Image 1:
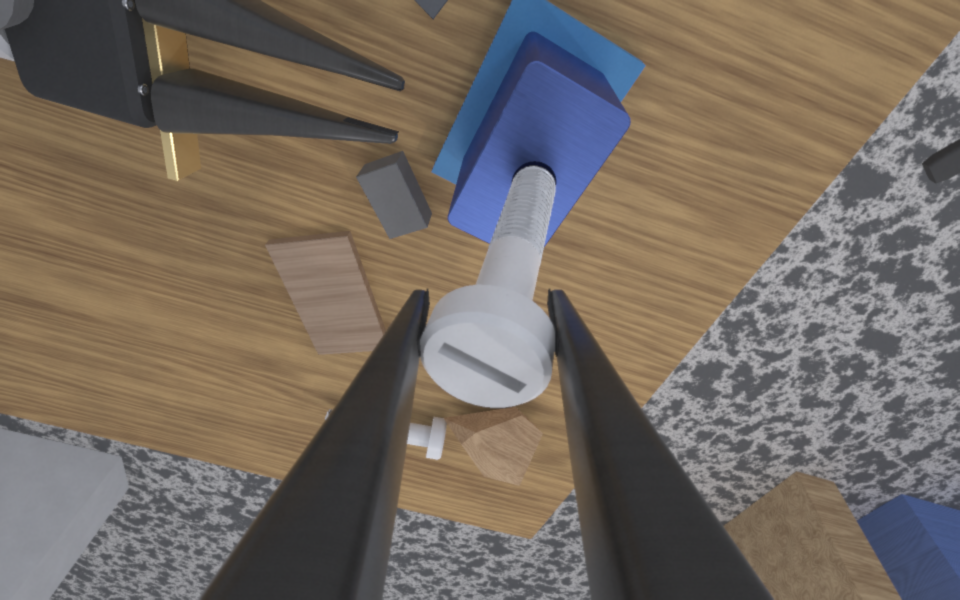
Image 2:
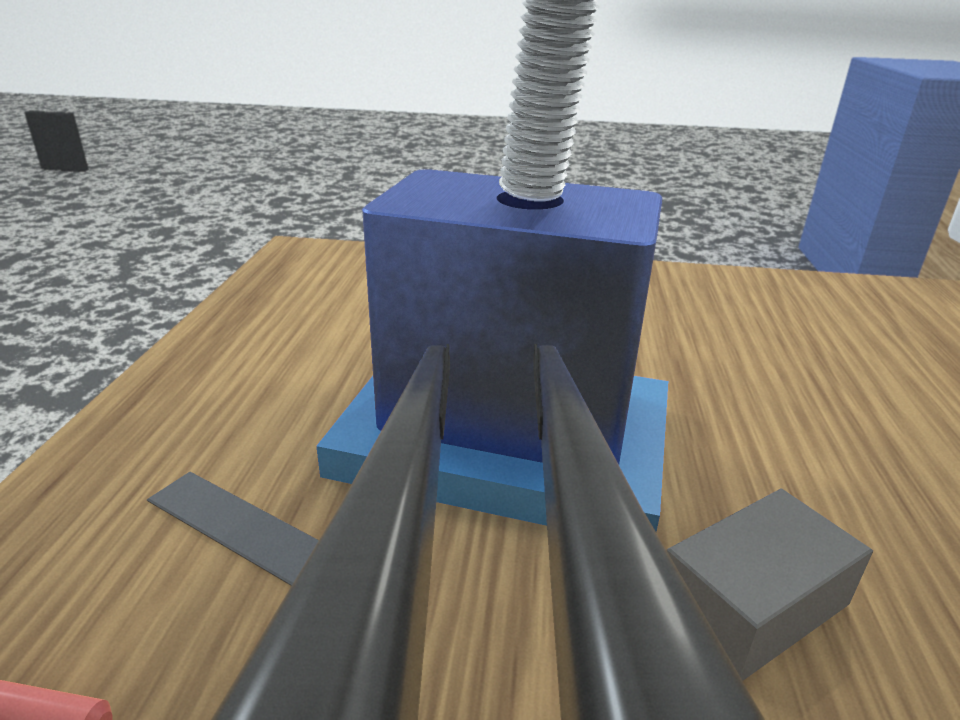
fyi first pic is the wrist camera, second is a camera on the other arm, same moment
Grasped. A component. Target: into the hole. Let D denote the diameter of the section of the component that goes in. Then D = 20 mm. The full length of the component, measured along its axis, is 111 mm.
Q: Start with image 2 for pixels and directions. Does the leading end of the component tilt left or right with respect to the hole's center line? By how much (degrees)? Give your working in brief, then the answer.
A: Leading end at [530, 188]
30 mm back along its center line: [547, 84]
If it were straight, that would be at [537, 81]
The difference has a component of 10.2 px right
At about 3.64 px/mm, that's 10.2 / 3.64 = 2.8 mm
Its tail end leans asin(2.8 / 30) = 5° that way, so its leading end points left
Answer: 5° left
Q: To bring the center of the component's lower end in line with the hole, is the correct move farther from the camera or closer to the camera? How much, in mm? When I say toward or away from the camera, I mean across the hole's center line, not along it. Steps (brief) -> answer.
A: Image 2: leading end at [530, 188], hole at [530, 199]
Image 1: leading end at [534, 186], hole at [533, 182]
Let g be the gap along the axis, d the offset away from image 2's camera, and s the offset to the right in image 2
s ≈ 0.1 mm
In image 2 it looks 3.1 mm out along the axis: 0.96 g + 0.29 d = 3.1
In image 1 it looks 0.0 mm across the axis (right is positive): 0.92 d - 0.39 s = 0.0
Solving: g = 3.2 mm, d = 0.0 mm
Answer: 0.0 mm
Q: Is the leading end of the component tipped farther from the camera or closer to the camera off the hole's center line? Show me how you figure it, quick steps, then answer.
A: If it were straight, the component would be seen about 74° from end-on
It's seen about 67° from end-on
Its tail end leans 74 - 67 = 7° closer to the camera, so its leading end points farther from the camera
Answer: Farther
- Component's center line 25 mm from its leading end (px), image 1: [526, 213]
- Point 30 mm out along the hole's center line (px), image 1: [535, 212]
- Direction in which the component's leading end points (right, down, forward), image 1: [0.21, -0.63, 0.74]
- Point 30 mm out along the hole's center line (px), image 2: [536, 93]
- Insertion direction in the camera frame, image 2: [-0.03, 0.86, 0.50]
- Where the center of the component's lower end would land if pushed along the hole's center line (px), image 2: [530, 199]
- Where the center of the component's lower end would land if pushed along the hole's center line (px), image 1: [533, 183]
